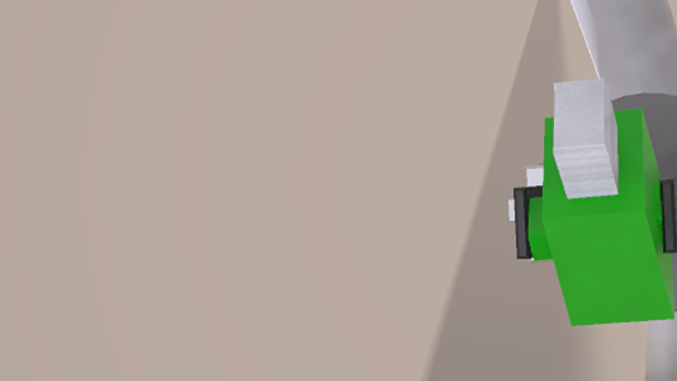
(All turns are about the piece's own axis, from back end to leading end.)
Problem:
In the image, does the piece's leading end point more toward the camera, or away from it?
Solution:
Toward
